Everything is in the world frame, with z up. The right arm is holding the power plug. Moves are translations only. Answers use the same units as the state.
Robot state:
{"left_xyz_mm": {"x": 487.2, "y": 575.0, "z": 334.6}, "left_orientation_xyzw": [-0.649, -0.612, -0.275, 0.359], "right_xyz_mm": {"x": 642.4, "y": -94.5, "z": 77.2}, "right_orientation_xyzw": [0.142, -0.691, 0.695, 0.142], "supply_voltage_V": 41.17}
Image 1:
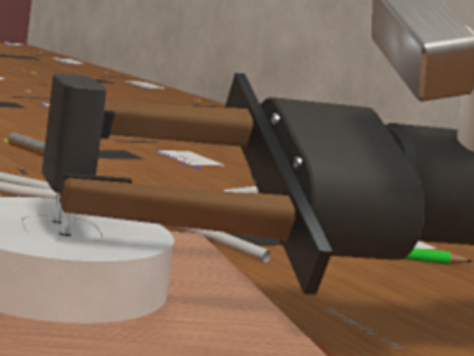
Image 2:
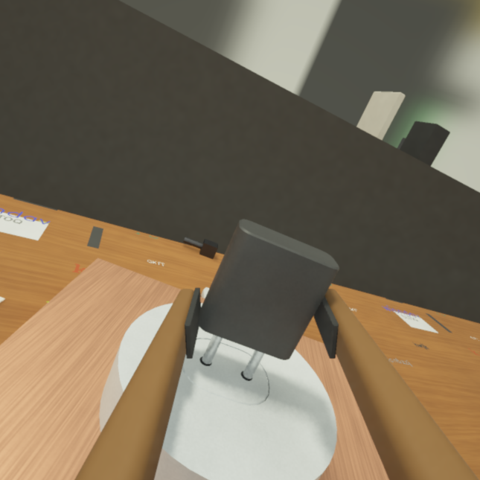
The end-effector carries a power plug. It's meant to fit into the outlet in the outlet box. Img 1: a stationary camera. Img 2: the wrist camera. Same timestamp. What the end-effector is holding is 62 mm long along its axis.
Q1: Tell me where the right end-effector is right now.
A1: {"x": 642.4, "y": -94.5, "z": 77.2}

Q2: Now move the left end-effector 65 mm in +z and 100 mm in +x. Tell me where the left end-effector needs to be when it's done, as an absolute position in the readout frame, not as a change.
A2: {"x": 587.2, "y": 575.0, "z": 399.6}

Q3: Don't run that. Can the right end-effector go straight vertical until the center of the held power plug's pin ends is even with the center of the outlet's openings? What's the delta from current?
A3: {"x": 0.0, "y": 0.0, "z": -0.2}

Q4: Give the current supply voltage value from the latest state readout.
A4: 41.17 V
